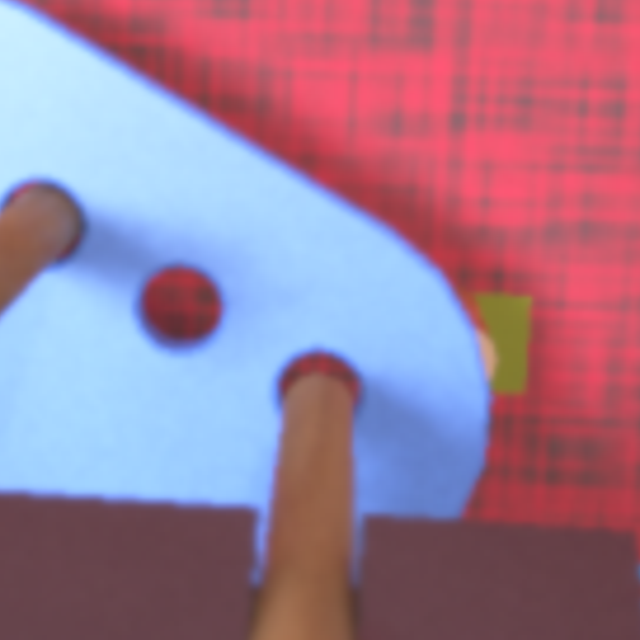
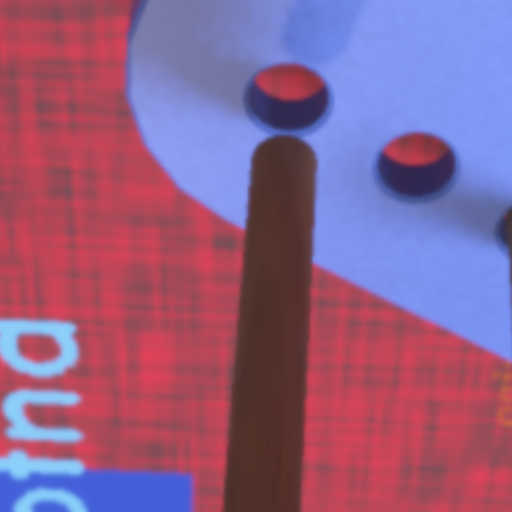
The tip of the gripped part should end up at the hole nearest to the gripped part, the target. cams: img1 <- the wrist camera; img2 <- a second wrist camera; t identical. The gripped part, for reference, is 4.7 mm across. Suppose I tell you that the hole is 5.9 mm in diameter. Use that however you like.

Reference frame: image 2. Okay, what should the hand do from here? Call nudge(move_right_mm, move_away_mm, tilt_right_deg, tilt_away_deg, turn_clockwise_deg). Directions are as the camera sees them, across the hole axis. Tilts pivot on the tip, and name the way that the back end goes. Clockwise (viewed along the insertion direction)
nudge(0.0, -0.3, 0, 0, 0)
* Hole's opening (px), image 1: [318, 394]
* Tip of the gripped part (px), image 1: [318, 408]
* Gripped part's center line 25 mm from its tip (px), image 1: [312, 493]
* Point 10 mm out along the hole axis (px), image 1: [316, 422]
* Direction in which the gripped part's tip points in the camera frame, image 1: [0.03, -0.25, 0.97]
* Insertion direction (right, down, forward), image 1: [0.04, -0.25, 0.97]
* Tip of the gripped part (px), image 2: [284, 159]
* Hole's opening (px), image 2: [288, 100]
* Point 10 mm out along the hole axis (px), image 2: [283, 185]
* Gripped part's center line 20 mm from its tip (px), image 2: [272, 348]
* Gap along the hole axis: 7 mm
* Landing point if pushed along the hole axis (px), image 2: [287, 103]
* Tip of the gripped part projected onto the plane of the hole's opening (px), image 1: [319, 390]
